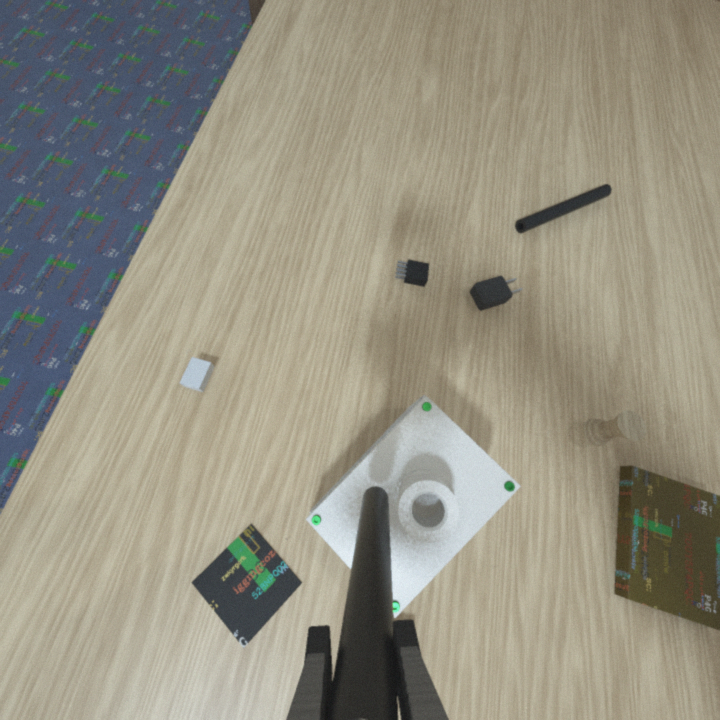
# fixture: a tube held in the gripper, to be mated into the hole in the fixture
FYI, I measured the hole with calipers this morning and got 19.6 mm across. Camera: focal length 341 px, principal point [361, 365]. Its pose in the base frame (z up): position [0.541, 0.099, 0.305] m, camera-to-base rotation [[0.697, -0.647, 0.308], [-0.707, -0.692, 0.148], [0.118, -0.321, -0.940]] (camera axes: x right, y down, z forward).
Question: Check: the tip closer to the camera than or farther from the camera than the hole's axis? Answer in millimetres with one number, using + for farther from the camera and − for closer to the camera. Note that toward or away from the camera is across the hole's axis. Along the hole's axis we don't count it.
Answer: -10
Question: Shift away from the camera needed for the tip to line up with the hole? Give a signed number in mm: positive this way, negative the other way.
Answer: +10
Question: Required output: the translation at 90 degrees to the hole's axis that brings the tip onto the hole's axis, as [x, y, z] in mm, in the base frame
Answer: [16.9, -26.9, 5.0]
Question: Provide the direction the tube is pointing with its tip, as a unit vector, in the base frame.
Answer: [0.34, 0.09, -0.94]
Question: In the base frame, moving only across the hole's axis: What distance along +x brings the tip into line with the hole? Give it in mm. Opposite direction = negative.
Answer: +17
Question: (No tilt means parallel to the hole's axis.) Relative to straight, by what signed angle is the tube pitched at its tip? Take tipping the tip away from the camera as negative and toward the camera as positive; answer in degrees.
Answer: +6°
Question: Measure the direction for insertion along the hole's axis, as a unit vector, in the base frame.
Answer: [0.28, 0.00, -0.96]
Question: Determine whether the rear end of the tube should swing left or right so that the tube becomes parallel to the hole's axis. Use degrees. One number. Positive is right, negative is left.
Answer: -1
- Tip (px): [375, 499]
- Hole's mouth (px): [428, 511]
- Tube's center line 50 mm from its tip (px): [373, 539]
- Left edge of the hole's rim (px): [412, 512]
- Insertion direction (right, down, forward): [0.08, 0.12, 0.99]
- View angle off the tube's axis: 20°
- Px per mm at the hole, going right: 1.7
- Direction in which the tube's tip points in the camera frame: [0.06, 0.02, 1.00]
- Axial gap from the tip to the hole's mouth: 1 mm
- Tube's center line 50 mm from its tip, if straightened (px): [370, 527]
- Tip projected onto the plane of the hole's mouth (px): [375, 498]
